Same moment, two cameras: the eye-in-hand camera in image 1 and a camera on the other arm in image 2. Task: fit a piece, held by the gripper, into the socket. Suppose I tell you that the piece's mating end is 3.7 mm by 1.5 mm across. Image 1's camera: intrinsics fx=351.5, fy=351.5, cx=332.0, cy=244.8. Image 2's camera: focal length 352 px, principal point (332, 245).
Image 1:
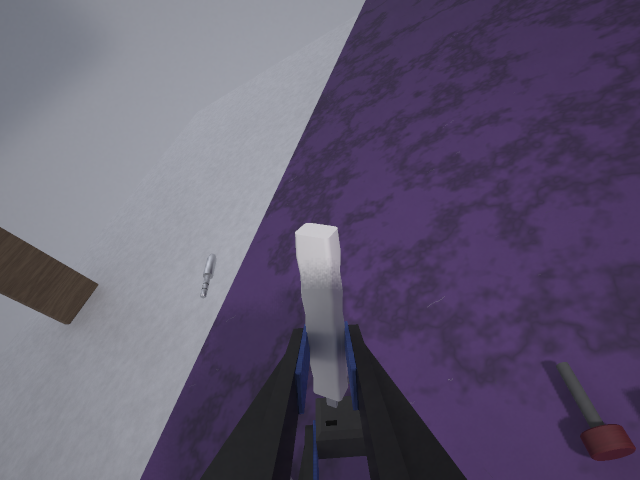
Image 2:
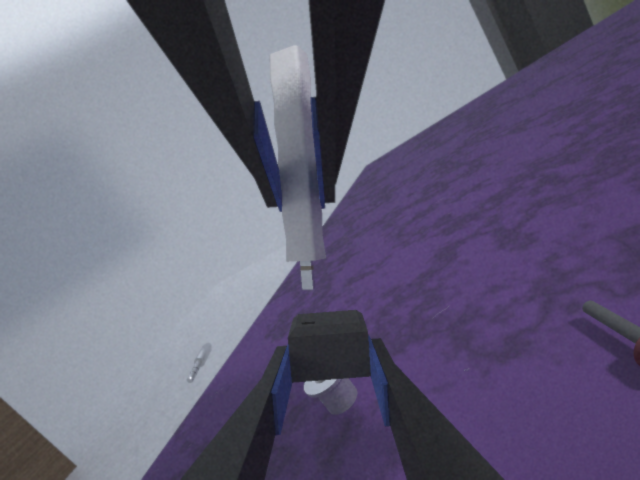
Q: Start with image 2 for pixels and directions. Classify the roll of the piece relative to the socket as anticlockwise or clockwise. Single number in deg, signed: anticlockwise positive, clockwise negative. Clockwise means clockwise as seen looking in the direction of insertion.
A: -27
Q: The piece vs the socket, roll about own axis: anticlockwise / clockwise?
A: Clockwise
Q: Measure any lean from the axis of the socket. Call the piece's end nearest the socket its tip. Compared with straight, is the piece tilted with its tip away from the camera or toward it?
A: It's tilted with its tip toward the camera.
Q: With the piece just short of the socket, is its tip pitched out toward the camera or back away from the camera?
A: Out toward the camera
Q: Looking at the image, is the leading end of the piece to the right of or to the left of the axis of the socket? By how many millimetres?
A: 1 mm right
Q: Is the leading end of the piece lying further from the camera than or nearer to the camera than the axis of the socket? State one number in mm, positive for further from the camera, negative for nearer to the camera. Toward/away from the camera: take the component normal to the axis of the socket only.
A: +1
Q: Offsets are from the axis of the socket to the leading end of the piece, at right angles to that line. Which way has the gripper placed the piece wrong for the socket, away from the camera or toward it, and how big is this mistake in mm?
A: Away from the camera, 1 mm.
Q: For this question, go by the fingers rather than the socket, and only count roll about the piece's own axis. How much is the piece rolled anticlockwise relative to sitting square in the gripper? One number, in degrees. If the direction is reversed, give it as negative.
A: -27
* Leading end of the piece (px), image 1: (332, 404)
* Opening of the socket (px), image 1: (331, 423)
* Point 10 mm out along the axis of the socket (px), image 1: (329, 407)
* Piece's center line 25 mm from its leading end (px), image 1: (327, 354)
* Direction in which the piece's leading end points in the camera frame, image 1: [0.06, 0.87, 0.49]
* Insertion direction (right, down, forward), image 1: [0.05, 0.82, 0.57]
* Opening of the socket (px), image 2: (308, 323)
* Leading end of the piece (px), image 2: (308, 288)
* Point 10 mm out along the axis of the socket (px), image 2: (305, 290)
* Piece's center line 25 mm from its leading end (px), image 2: (301, 206)
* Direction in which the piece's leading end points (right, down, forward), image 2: [0.08, 1.00, 0.03]
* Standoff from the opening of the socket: 10 mm
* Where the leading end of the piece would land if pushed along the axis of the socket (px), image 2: (311, 321)
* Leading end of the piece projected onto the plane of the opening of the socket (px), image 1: (333, 420)
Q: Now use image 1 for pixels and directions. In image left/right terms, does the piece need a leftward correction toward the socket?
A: Yes
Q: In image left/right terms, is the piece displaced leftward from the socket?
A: No
